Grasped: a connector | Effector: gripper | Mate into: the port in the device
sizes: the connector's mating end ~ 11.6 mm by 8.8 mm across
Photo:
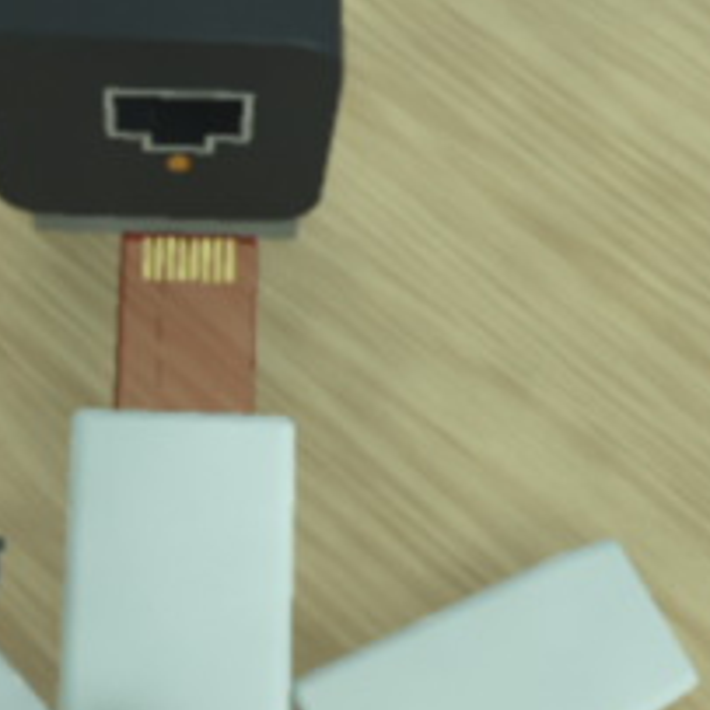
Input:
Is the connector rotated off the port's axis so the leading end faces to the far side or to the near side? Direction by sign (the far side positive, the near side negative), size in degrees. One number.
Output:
-19
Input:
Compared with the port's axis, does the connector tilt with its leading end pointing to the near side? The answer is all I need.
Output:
Yes
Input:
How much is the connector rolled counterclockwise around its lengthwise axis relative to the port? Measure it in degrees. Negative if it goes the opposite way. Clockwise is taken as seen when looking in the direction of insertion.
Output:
1
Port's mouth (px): (178, 115)
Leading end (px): (189, 238)
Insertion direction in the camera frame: [0.04, -0.86, 0.51]
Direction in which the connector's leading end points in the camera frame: [0.04, -0.98, 0.20]
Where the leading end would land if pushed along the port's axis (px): (194, 116)
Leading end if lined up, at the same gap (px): (173, 237)
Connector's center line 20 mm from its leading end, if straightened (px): (182, 462)
